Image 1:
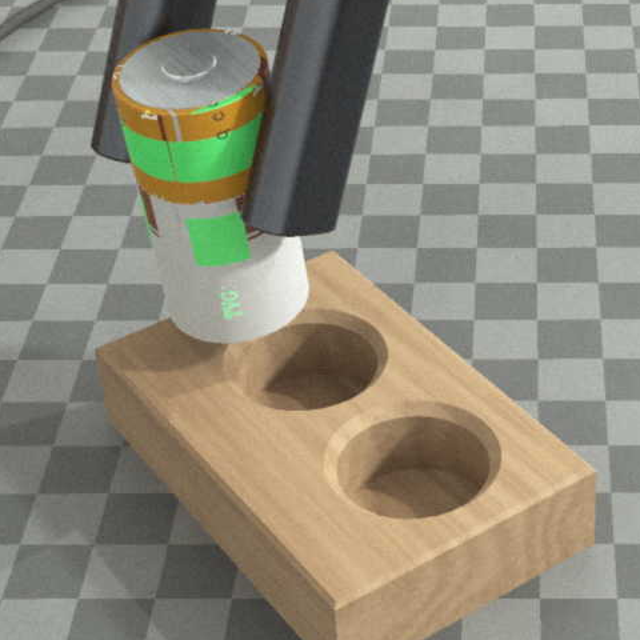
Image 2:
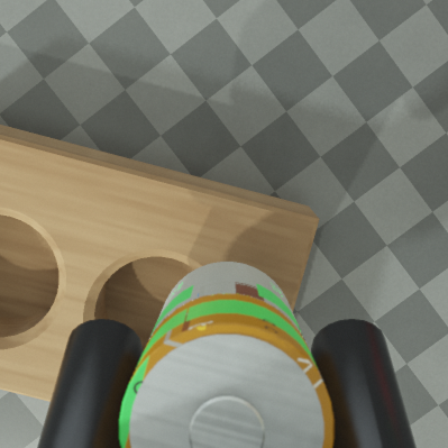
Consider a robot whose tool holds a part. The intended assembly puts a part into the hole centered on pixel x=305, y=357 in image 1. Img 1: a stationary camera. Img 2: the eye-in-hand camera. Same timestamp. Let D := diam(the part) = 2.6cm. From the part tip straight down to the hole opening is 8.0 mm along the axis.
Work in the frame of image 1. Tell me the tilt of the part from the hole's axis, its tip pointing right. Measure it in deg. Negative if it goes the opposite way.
+4
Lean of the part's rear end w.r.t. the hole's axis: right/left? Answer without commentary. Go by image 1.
left
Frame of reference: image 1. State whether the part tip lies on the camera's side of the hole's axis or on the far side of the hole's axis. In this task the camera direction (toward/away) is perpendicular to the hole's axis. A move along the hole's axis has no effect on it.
far side
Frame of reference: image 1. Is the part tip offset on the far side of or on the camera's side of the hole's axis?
far side
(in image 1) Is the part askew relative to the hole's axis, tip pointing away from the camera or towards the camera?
away
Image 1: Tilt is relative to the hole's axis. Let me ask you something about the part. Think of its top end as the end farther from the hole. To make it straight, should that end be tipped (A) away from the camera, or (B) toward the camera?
A
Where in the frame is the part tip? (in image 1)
[239, 297]
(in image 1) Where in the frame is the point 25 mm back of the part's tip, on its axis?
[215, 189]
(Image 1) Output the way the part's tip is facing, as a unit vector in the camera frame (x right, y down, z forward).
[0.06, 0.75, 0.66]
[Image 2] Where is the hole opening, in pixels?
[156, 320]
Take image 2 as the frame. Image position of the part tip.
[226, 327]
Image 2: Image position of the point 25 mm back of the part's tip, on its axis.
[226, 366]
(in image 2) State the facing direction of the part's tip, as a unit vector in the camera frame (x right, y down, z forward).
[0.00, -0.02, 1.00]
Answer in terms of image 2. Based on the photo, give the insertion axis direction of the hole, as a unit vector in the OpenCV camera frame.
[-0.01, -0.11, 0.99]
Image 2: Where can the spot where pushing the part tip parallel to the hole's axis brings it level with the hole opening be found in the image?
[226, 314]
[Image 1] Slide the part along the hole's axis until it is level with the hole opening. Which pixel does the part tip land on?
[243, 332]
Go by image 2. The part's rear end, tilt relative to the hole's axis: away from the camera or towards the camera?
towards
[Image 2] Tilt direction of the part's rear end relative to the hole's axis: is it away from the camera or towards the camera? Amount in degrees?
5° towards
